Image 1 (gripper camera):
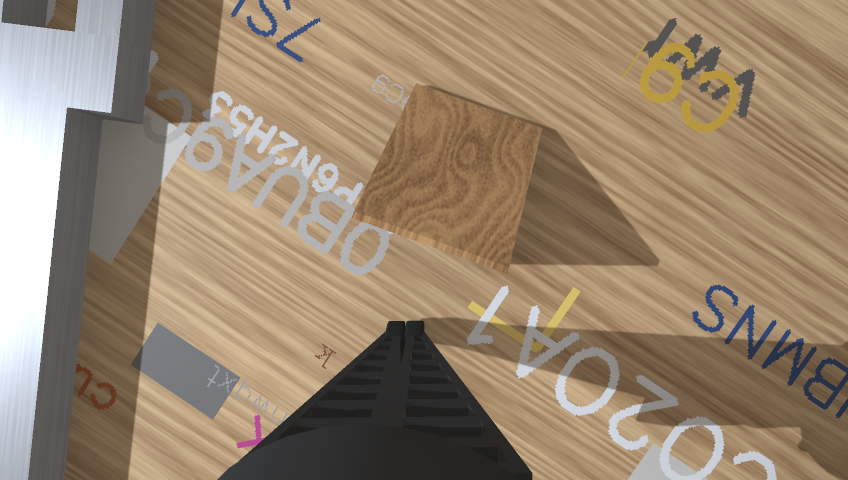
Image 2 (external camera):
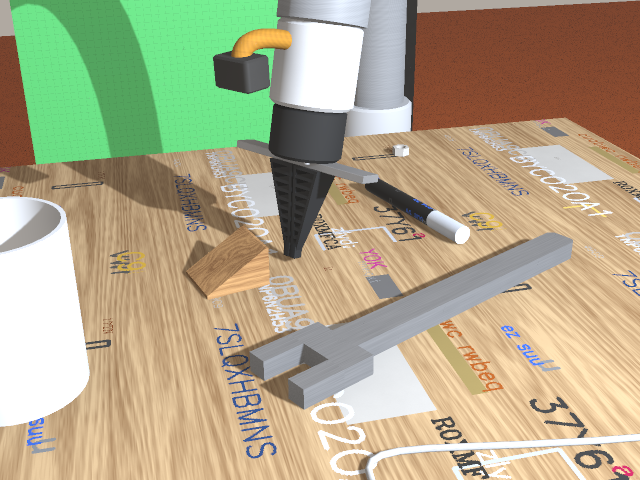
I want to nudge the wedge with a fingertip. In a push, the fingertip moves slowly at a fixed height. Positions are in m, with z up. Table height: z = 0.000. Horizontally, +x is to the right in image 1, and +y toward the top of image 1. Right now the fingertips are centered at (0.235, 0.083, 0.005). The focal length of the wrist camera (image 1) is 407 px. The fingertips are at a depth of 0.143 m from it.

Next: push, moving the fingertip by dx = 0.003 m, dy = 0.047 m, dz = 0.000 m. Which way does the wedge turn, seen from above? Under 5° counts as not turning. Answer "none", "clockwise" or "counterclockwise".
clockwise

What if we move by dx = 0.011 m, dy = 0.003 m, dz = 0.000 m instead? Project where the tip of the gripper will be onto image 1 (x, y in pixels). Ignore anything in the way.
(438, 322)

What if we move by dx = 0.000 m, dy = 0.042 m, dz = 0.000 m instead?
(406, 212)

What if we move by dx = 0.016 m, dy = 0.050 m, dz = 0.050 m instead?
(464, 168)

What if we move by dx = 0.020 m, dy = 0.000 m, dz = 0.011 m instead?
(466, 340)
